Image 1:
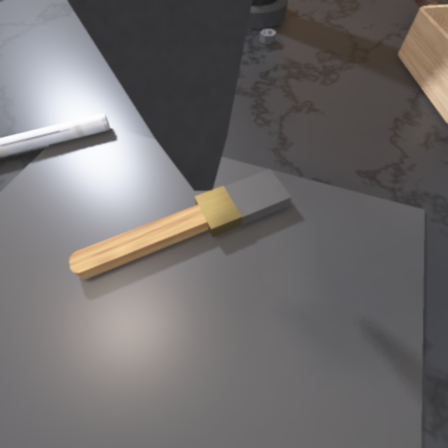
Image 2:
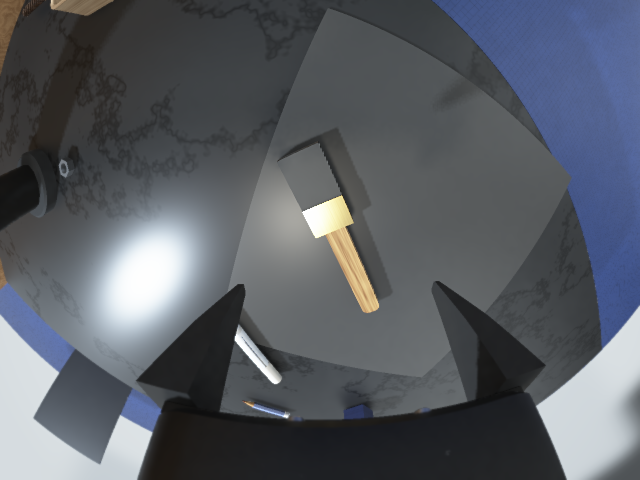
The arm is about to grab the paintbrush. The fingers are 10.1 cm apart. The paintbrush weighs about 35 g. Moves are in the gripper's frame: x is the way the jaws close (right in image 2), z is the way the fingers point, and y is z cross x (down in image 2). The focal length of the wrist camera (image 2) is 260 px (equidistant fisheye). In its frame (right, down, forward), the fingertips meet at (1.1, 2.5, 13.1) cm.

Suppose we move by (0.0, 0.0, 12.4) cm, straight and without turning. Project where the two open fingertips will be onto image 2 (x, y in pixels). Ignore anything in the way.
(278, 205) and (384, 204)

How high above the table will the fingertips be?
-2.2 cm

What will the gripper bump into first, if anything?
The table
